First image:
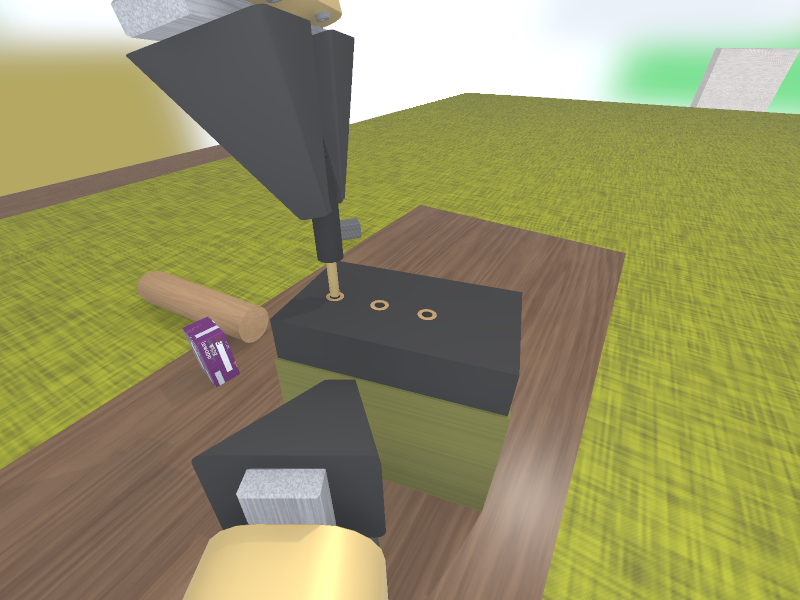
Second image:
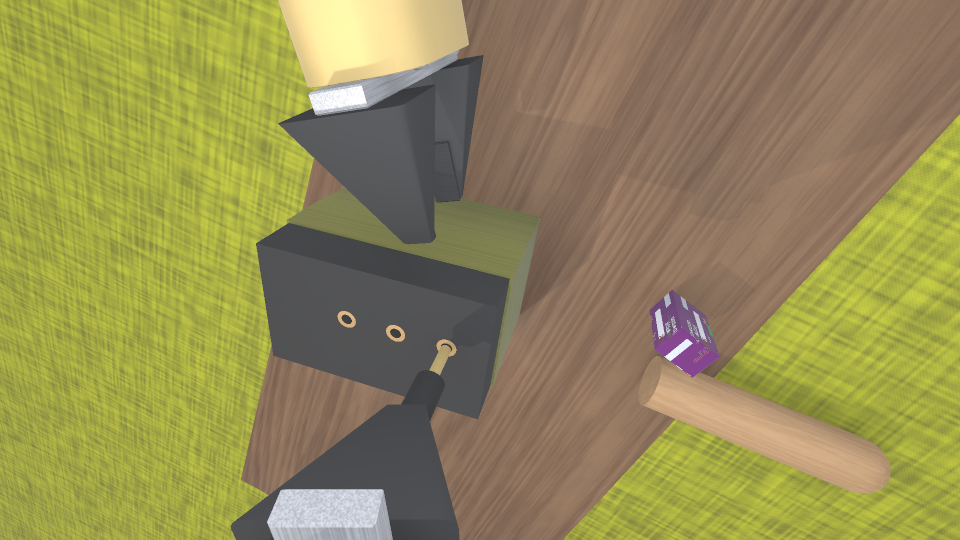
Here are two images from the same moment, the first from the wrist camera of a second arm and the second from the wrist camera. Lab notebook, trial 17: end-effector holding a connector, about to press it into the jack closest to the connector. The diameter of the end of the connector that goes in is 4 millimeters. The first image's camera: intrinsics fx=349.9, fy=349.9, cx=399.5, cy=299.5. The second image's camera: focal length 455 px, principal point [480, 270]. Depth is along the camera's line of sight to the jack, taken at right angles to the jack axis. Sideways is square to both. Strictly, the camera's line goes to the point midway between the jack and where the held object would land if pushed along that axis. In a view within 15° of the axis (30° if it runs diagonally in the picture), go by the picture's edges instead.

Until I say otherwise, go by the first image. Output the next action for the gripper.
It's lined up and straight, so slide it straight in.

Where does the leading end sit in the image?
[335, 295]

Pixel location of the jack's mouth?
[335, 296]

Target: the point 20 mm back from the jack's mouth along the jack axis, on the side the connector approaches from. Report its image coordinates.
[331, 253]

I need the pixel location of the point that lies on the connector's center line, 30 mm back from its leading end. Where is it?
[327, 228]

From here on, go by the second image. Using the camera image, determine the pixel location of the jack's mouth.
[446, 347]

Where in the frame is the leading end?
[446, 348]

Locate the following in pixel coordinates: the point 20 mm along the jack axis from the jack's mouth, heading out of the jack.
[426, 385]

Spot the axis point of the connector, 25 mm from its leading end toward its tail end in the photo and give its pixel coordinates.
[422, 397]

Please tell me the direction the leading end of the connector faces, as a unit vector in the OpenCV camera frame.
[0.24, -0.48, 0.84]

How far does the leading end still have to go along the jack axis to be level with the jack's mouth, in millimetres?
0.2 mm

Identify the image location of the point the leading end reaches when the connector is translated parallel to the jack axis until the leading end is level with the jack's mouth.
[446, 347]

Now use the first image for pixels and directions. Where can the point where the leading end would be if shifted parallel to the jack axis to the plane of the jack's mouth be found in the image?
[335, 296]
